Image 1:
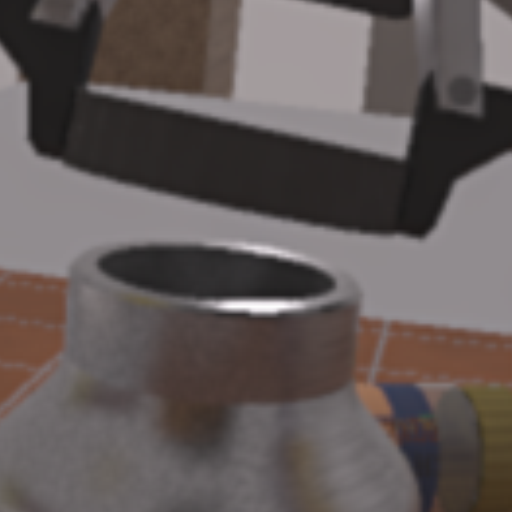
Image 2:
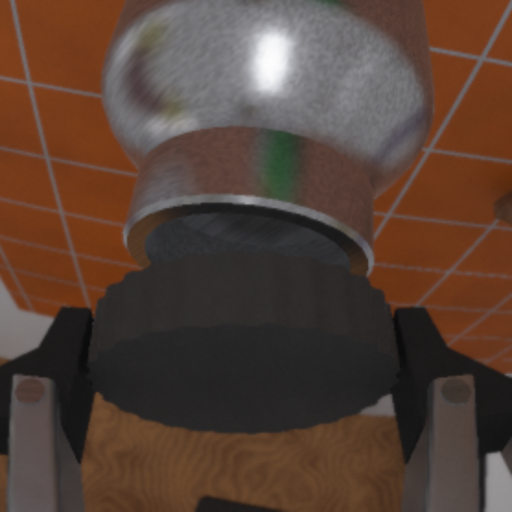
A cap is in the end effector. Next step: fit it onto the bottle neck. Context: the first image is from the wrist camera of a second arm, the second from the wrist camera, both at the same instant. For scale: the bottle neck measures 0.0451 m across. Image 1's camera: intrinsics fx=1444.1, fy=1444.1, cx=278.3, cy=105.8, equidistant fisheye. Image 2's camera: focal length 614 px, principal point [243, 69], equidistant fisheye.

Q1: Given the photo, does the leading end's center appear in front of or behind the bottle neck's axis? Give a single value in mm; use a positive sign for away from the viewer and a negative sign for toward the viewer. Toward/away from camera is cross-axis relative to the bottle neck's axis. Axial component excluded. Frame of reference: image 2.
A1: 2.3

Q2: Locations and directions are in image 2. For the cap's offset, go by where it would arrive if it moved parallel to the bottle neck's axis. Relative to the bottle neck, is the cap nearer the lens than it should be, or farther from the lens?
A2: Farther

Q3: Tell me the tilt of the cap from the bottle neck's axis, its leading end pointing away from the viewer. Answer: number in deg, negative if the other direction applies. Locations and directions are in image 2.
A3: 8

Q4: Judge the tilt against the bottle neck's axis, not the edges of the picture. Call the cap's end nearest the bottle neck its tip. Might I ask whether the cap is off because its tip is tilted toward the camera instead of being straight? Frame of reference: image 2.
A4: No

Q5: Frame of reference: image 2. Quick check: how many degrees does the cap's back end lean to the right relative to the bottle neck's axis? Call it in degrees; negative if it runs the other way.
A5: 6

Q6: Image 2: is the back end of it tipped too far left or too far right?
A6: right
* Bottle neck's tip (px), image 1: [216, 271]
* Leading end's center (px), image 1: [227, 199]
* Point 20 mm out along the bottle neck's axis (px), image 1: [228, 143]
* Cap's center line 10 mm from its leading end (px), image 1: [242, 134]
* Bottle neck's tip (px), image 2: [246, 264]
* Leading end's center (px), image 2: [243, 330]
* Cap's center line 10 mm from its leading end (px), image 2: [243, 383]
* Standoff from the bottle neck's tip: 11.8 mm
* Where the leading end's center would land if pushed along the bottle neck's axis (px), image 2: [250, 269]
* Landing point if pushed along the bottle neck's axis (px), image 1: [221, 275]
